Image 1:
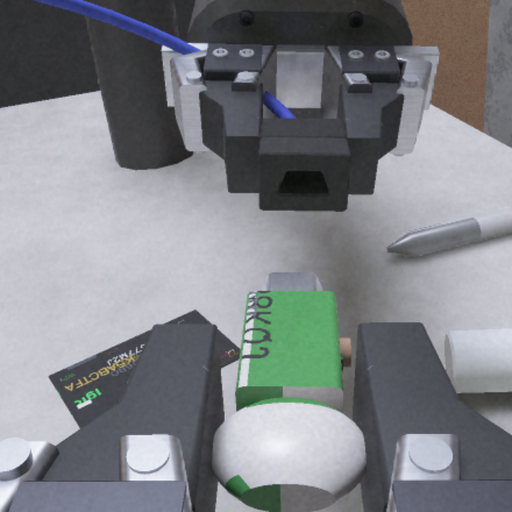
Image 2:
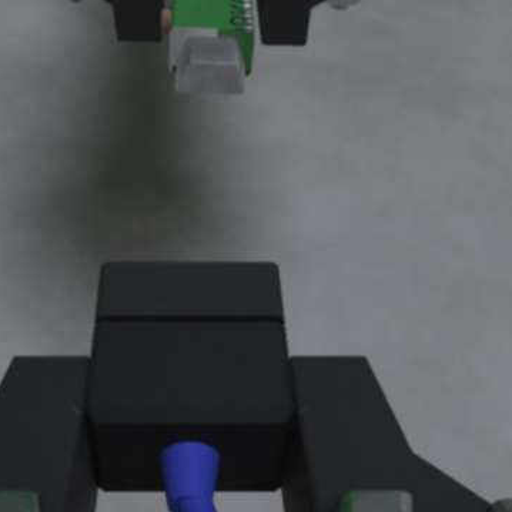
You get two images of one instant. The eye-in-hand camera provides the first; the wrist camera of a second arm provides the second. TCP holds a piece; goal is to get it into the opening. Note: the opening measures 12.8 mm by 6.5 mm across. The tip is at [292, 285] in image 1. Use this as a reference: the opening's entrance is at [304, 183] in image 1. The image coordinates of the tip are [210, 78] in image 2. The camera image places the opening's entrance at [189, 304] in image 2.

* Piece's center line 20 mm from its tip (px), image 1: [290, 357]
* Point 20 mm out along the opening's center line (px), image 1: [306, 224]
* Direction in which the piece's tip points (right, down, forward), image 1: [0.04, -0.50, 0.86]
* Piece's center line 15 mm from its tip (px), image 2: [211, 34]
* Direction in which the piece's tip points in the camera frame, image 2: [-0.03, 0.71, -0.70]
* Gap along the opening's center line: 50 mm
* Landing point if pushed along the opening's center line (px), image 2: [218, 280]
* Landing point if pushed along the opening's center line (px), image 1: [289, 166]
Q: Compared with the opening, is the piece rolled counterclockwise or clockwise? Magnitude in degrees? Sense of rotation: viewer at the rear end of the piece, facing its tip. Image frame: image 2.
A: 2° counterclockwise
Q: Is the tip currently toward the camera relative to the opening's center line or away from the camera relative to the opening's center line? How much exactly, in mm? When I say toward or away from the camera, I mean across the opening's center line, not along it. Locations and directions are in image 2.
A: 4 mm toward
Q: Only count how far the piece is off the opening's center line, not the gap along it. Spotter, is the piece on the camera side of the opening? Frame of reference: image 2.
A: Yes
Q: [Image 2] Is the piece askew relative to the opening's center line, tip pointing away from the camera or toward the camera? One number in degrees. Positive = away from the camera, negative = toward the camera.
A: 1
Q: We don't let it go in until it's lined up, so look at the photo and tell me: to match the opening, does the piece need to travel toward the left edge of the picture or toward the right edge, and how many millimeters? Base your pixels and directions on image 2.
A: Toward the left edge, 4 mm
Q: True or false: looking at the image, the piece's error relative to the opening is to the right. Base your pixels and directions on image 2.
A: True
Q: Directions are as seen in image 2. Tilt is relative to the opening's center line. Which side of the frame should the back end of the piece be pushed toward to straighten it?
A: Left
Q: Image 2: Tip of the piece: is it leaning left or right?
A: Left.
